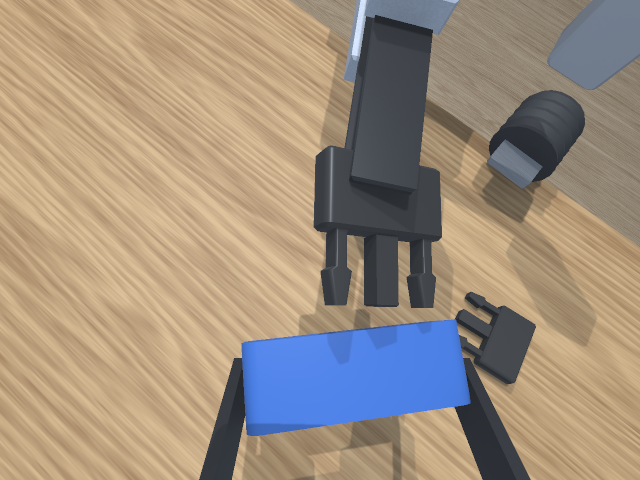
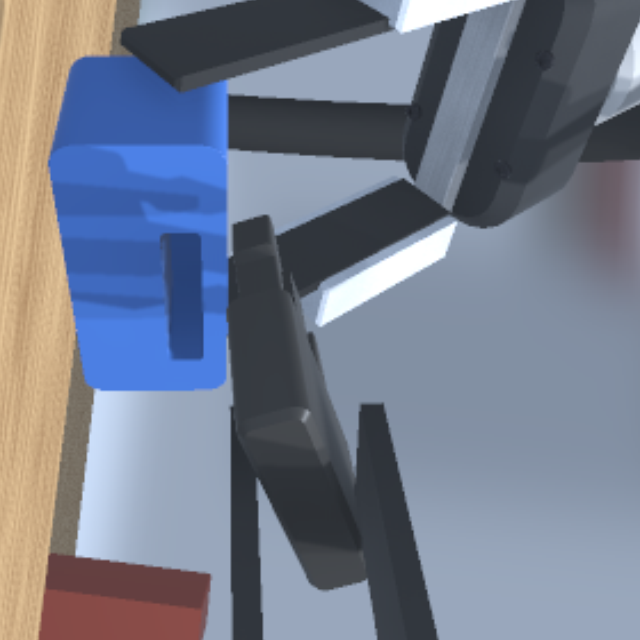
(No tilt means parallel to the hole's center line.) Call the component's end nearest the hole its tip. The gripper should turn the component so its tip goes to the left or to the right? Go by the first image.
So the tip goes to the right.
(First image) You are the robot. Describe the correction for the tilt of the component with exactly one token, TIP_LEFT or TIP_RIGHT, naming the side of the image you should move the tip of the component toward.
TIP_RIGHT
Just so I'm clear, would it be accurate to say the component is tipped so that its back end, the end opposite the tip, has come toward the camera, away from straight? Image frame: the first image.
Yes
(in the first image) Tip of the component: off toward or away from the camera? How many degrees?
Away, 2°
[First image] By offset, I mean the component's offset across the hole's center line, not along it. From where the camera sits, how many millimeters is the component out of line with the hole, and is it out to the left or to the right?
14.1 mm, to the right
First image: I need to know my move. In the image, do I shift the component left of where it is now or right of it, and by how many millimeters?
Left of it, 14.1 mm
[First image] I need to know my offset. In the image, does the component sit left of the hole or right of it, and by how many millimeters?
Right of it, 14.1 mm
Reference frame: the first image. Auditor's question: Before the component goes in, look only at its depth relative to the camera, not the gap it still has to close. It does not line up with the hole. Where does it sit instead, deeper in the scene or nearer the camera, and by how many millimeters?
Nearer the camera, 13.5 mm
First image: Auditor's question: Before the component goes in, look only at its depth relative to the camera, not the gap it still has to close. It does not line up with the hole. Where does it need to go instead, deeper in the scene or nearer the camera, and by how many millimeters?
Deeper in the scene, 13.5 mm
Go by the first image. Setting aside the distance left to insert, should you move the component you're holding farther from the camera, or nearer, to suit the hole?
Farther
